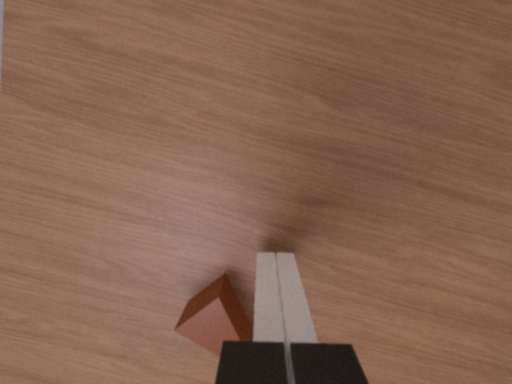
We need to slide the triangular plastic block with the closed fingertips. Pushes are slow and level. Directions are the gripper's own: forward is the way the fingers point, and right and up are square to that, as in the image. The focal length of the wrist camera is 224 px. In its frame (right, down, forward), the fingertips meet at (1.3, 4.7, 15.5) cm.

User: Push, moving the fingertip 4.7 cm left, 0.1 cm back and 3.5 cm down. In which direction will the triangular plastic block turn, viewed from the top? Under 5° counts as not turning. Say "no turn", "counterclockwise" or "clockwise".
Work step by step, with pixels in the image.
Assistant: The push goes from (275, 259) to (209, 302).
In the image, it goes mostly left.
The center of mass is at (221, 319). Projected to the push's height, it's at (222, 314).
The push's line passes above the center of mass.
Pushing left, above the center of mass, turns it counterclockwise.
Answer: counterclockwise

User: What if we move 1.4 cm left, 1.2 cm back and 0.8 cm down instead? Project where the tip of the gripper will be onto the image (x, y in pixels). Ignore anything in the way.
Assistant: (253, 280)
